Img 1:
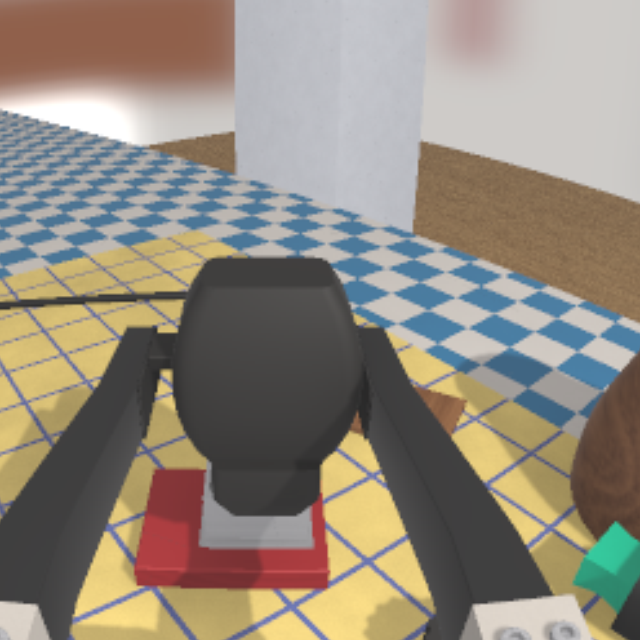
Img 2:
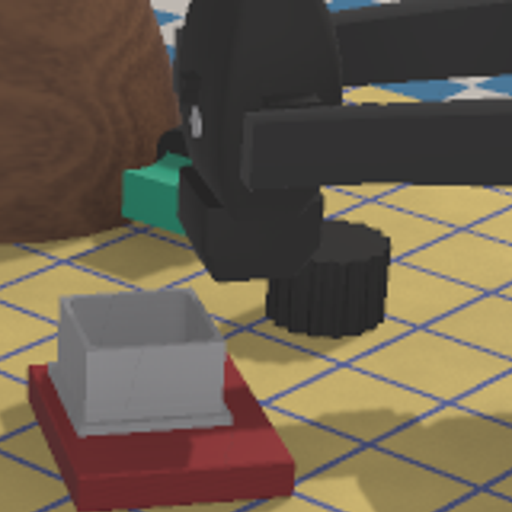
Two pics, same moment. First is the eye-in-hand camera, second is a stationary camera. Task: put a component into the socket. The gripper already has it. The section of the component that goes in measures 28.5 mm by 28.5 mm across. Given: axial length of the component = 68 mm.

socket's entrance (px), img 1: (256, 464)
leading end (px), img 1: (265, 491)
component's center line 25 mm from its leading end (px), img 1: (266, 422)
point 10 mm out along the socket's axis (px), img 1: (256, 440)
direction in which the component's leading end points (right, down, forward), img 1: [0.00, 0.87, 0.49]
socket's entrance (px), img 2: (140, 318)
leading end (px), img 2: (245, 264)
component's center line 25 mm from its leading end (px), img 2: (252, 162)
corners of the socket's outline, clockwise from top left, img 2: (66, 298), (187, 289), (217, 339), (92, 348)
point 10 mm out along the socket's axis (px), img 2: (142, 279)
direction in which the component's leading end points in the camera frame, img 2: [0.01, 0.83, 0.55]
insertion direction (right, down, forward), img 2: [0.01, 0.83, 0.55]
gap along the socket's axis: 10.9 mm
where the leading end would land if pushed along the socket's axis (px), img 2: (242, 306)
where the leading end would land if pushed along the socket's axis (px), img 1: (264, 518)

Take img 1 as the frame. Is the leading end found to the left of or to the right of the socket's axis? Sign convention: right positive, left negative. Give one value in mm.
2.7

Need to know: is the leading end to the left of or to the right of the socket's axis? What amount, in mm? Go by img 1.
2.7 mm right

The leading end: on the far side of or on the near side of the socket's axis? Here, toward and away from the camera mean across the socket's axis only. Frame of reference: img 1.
near side

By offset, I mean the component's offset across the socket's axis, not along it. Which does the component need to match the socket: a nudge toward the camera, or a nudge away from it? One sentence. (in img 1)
It needs a nudge away from the camera.

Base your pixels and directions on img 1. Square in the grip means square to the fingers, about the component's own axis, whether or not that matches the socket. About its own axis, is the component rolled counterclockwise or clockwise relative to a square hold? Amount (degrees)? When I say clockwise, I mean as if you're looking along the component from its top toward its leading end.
0 deg
